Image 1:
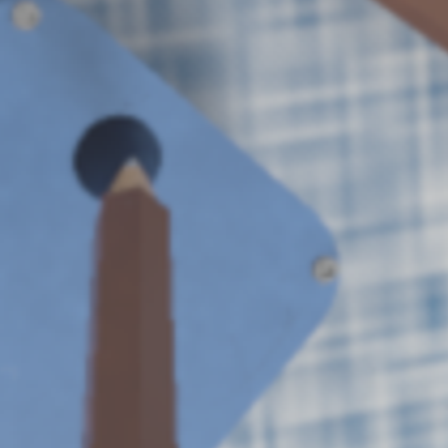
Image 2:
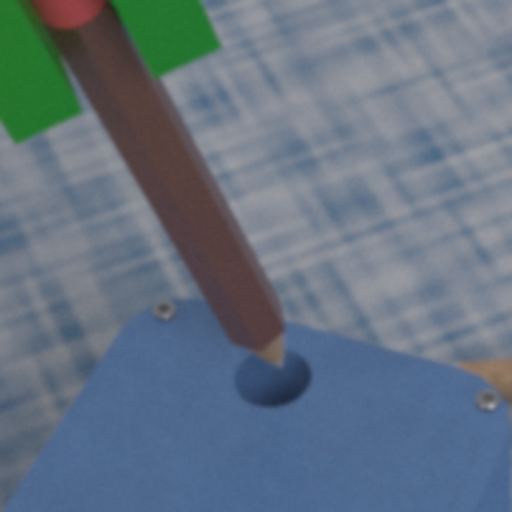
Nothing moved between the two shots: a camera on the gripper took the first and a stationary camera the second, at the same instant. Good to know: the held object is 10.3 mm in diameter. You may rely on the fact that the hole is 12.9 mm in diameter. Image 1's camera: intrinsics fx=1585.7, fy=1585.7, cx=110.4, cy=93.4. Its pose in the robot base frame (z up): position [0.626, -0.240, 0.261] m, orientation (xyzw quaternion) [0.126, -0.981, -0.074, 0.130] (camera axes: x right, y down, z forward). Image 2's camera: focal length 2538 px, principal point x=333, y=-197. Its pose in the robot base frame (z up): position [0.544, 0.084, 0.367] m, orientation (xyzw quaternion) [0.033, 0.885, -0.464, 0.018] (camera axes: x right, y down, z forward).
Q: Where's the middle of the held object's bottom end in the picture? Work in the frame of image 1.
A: x=132, y=162

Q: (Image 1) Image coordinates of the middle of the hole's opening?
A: x=117, y=159

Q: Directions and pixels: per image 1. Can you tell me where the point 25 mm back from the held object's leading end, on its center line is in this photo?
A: x=131, y=254

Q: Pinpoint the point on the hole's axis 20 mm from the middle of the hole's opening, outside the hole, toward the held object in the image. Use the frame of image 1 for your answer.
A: x=155, y=193

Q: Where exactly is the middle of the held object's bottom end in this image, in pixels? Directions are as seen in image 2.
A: x=280, y=364

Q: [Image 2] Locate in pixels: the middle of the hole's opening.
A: x=272, y=377

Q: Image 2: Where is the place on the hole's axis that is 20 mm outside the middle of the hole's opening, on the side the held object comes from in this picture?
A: x=263, y=291

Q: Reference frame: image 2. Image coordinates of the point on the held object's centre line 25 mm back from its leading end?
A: x=243, y=299

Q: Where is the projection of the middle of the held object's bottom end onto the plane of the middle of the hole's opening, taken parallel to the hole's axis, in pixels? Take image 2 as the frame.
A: x=281, y=375

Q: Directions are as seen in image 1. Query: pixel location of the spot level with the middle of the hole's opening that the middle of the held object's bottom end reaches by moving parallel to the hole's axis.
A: x=127, y=158

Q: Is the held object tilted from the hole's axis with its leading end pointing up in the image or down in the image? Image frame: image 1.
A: Up

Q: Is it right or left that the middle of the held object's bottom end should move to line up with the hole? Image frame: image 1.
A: Left

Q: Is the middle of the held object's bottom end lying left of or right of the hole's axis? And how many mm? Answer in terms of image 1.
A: 1.5 mm right

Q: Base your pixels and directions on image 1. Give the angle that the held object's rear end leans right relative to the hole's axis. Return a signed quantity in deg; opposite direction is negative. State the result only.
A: -14
